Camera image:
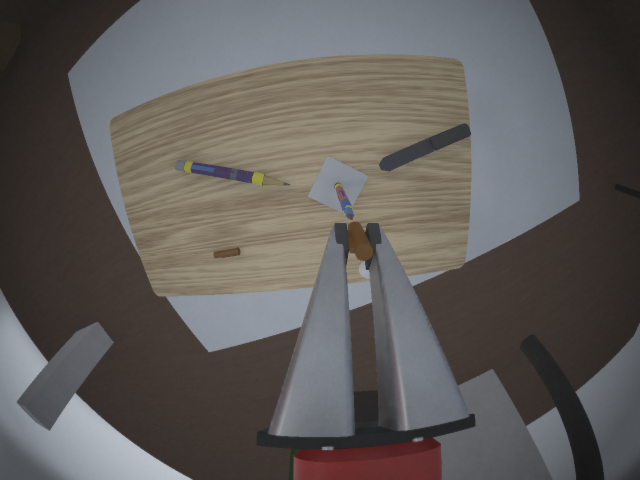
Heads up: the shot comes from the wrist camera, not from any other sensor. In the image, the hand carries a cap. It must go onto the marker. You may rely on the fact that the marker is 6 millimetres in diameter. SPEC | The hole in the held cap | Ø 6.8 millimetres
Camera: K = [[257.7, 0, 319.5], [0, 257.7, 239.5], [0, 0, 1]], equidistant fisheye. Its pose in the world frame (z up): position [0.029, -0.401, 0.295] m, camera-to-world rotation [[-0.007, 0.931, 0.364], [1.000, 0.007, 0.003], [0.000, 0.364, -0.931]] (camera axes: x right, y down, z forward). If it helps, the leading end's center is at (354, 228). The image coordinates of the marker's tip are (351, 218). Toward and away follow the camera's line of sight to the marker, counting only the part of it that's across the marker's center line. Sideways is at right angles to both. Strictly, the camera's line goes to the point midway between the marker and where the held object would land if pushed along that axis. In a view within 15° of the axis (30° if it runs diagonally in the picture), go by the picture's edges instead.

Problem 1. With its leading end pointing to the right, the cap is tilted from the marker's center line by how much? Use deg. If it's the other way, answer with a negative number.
0

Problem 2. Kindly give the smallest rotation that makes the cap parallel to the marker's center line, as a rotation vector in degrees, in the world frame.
[0, 0, 0]

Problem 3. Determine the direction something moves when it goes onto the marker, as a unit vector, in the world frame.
[0.00, 0.00, -1.00]

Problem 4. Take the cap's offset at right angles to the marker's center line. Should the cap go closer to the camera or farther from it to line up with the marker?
Closer

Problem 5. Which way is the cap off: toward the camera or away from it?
Away from the camera, 1.7 mm.

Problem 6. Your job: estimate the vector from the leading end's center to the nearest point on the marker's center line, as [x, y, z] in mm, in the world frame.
[-1.7, -0.5, 0.0]

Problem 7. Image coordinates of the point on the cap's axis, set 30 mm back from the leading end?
(362, 247)

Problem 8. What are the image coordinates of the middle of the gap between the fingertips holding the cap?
(355, 233)

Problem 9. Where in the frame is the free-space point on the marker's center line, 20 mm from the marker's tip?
(355, 228)

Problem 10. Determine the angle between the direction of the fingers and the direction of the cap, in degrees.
32 deg

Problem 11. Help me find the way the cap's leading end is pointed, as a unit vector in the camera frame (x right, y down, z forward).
[0.00, -0.36, 0.93]

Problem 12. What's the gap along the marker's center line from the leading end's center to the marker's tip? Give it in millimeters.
13.8 mm

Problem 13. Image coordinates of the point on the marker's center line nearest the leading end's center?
(354, 225)

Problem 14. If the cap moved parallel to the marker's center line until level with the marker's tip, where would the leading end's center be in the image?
(352, 221)

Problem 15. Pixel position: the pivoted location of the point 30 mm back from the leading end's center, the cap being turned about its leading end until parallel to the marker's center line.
(362, 247)
